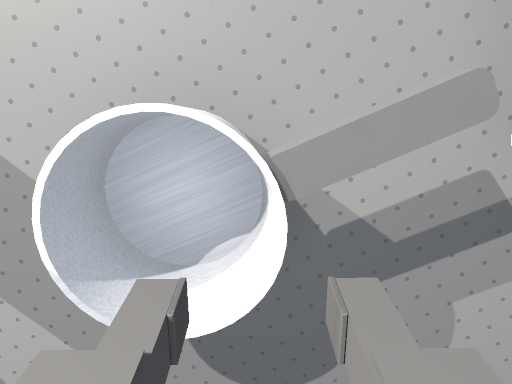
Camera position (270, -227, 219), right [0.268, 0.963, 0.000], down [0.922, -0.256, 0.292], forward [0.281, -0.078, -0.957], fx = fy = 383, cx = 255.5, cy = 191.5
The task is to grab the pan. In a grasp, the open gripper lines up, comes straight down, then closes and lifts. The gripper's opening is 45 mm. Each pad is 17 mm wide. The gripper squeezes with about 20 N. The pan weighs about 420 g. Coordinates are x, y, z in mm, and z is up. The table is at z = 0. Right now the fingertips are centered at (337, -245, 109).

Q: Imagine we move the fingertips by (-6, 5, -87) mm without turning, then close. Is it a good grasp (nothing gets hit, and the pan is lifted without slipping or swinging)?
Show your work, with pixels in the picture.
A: Open fingertips: (221, 196) and (305, 196)
Their height above the table: 22 mm
Way in: clear.
The fingers overlap it by 39 mm from their tips.
Width at the pads: 7 mm
Once gripped, the pads press on it about 10° from head-on.
Weight: about 420 g
Center of mass: (188, 201), 46 mm horizontally from the middle of where it's gripped
The pads can hold that.
Answer: Yes
